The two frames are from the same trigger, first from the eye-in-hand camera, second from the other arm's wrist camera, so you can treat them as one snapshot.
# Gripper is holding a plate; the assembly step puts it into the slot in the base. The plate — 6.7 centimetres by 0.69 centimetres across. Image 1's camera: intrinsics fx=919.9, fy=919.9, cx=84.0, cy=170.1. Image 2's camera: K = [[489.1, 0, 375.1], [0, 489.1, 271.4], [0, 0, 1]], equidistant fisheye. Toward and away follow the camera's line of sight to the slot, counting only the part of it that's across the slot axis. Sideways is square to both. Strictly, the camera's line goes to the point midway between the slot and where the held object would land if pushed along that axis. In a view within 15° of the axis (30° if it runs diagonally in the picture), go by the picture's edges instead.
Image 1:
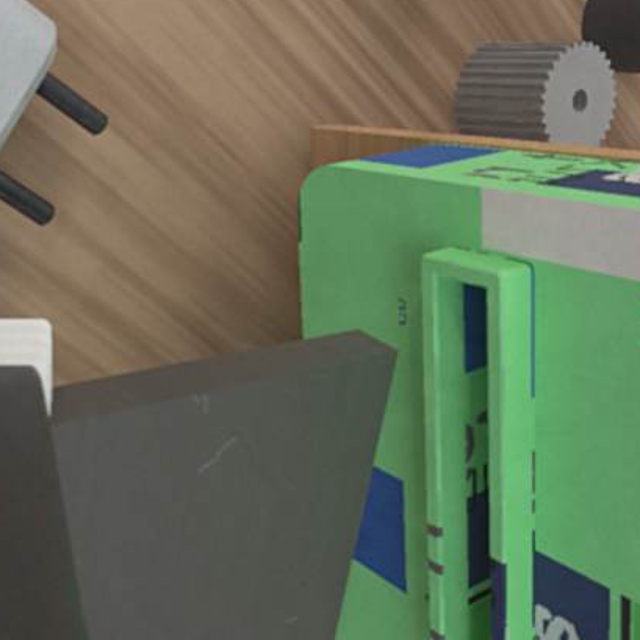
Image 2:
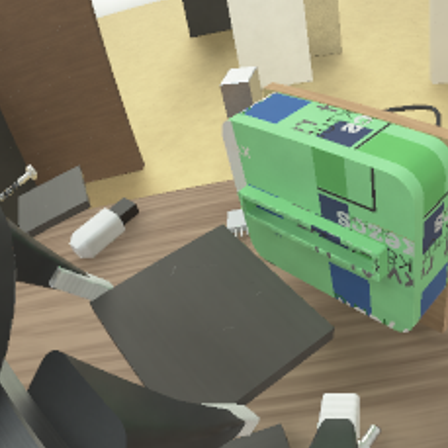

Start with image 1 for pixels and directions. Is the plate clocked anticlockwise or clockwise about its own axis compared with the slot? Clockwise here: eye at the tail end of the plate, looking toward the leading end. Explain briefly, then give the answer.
Across its leading end, its midline runs from [315, 539] to [351, 568]
Matched to the slot, that would run from [314, 543] to [351, 564]
So it's rolled about 10° clockwise
So: clockwise
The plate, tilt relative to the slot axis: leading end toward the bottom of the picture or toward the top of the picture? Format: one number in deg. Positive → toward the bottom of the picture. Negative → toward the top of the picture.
2
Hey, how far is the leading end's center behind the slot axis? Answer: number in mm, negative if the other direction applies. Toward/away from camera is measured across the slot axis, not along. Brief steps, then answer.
Image 1: leading end at [332, 553], slot at [462, 505]
Image 2: leading end at [273, 277], slot at [302, 233]
Let g be the gap along the axis, d the offset away from image 1's camera, and s the offset downward in image 1
s ≈ -1.2 mm
In image 1 it looks 19.3 mm out along the axis: 0.75 g + 0.67 d = 19.3
In image 2 it looks 5.4 mm across the axis (down is positive): 0.99 d + 0.14 s = 5.4
Solving: g = 20.7 mm, d = 5.6 mm
So: 5.6
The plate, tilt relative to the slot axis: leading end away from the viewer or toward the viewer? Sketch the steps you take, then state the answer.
If it were straight, the plate would be seen about 56° from end-on
It's seen about 47° from end-on
Its tail end leans 56 - 47 = 9° toward the viewer, so its leading end points away from the viewer
So: away
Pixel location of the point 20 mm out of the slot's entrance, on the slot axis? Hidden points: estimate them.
[362, 550]
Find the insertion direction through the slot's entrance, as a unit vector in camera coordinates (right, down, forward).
[0.88, -0.15, 0.45]
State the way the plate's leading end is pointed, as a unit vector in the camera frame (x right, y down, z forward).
[0.84, -0.04, 0.54]
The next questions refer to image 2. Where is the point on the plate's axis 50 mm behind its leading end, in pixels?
[164, 348]
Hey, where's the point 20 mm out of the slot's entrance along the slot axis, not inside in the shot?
[267, 263]
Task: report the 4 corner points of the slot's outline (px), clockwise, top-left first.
[242, 198], [371, 258], [372, 275], [246, 213]
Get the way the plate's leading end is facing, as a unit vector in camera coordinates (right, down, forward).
[0.68, -0.49, 0.55]
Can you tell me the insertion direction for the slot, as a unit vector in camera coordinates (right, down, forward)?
[0.58, -0.61, 0.55]
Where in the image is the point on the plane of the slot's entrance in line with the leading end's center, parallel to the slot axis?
[309, 245]
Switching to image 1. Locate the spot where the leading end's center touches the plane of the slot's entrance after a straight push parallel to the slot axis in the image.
[435, 507]
